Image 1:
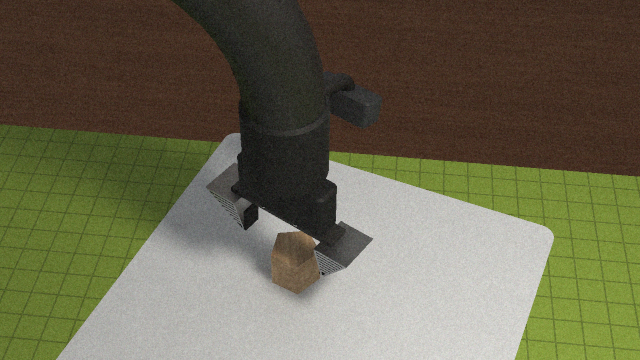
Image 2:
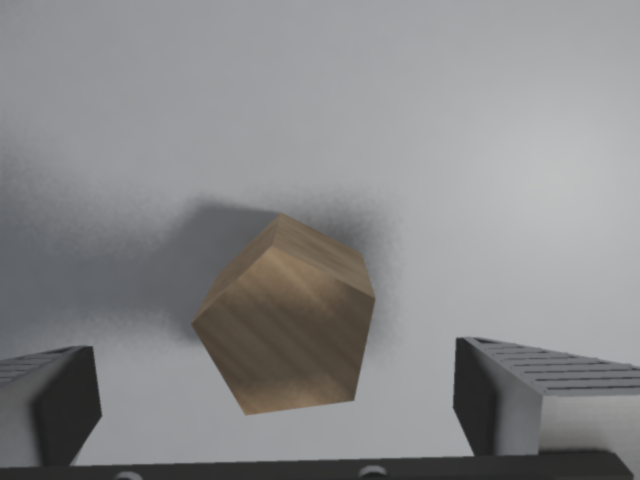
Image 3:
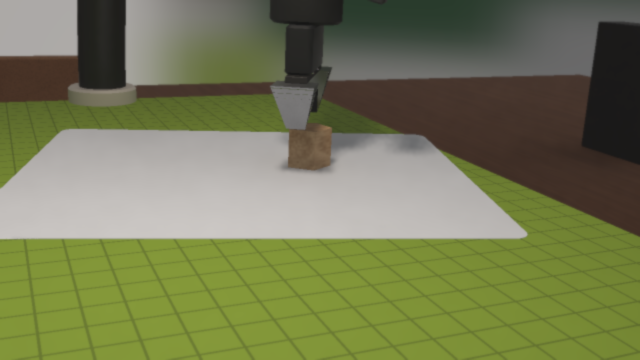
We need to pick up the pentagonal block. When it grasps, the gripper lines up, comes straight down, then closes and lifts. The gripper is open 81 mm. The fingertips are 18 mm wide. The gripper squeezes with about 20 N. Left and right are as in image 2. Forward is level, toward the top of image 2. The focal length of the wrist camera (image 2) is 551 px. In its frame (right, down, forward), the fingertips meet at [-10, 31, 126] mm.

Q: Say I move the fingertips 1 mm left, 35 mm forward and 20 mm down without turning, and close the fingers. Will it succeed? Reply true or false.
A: false
